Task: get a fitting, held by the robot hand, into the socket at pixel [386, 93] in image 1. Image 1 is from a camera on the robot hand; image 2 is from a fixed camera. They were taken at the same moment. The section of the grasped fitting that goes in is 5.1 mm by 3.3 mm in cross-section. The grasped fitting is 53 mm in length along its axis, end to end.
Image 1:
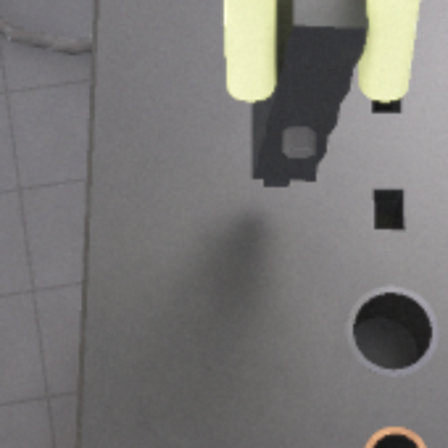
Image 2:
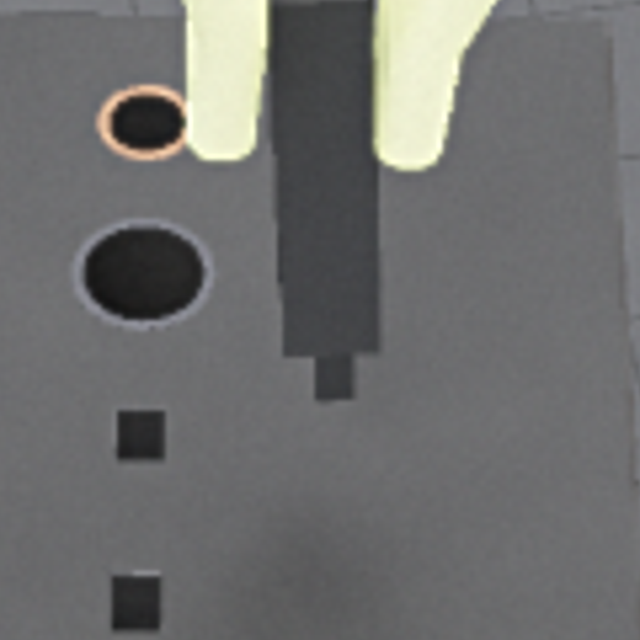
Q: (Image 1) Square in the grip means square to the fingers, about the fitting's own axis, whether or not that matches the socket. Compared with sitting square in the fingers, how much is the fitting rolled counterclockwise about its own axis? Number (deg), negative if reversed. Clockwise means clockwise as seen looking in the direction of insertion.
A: 0
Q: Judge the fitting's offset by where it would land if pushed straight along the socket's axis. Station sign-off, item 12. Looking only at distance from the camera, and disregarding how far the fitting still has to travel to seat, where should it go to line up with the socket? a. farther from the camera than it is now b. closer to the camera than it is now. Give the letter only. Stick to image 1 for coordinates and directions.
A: a
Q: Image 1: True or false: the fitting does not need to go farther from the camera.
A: False
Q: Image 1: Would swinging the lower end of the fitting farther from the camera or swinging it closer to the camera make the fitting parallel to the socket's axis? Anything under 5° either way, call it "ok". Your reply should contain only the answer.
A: ok
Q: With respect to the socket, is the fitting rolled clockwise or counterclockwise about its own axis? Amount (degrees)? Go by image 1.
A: 0°
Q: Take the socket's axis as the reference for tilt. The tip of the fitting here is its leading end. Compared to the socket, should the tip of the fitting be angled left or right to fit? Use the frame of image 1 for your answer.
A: Right.
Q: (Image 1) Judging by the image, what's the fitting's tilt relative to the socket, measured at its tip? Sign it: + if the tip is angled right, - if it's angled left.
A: -3°
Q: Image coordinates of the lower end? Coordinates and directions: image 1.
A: (275, 170)
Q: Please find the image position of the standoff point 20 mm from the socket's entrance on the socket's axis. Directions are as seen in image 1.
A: (404, 33)
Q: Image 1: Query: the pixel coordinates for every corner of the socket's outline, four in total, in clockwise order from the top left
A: (371, 74), (399, 75), (400, 112), (372, 111)
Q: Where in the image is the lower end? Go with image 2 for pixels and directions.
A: (335, 378)
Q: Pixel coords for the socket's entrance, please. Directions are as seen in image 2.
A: (135, 601)
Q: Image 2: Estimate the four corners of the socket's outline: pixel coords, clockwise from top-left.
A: (112, 573), (159, 573), (158, 630), (110, 629)
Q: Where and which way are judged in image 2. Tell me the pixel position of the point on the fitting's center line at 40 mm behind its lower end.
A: (321, 65)
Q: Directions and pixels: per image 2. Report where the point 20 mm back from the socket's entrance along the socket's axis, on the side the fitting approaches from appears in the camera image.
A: (133, 460)
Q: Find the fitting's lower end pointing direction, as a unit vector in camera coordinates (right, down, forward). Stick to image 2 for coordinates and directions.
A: [0.08, 0.57, 0.82]
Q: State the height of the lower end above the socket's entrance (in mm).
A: 10.4 mm
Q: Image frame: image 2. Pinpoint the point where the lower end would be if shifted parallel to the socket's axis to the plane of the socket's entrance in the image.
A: (331, 451)
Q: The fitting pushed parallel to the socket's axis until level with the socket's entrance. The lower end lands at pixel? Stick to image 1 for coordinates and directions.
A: (272, 195)
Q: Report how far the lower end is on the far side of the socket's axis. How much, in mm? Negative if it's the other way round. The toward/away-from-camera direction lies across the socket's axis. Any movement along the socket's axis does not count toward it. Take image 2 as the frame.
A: 16.2
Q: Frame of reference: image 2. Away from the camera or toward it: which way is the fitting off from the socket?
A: away
